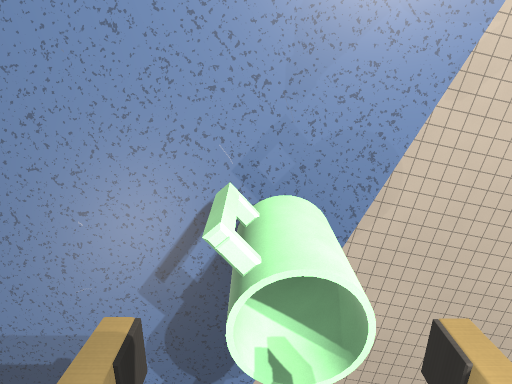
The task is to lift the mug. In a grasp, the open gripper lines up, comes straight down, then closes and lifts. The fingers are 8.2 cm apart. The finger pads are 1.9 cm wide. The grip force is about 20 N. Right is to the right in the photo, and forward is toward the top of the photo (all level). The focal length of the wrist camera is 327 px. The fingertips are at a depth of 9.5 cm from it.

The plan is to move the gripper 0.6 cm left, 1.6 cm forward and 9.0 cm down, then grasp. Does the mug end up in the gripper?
No

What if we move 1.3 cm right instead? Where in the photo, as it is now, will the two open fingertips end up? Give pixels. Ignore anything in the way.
(190, 344) and (470, 345)

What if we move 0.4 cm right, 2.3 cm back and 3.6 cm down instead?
(187, 321) and (383, 322)

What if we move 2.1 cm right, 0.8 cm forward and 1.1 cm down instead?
(218, 297) and (478, 298)

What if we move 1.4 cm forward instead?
(139, 303) and (434, 304)
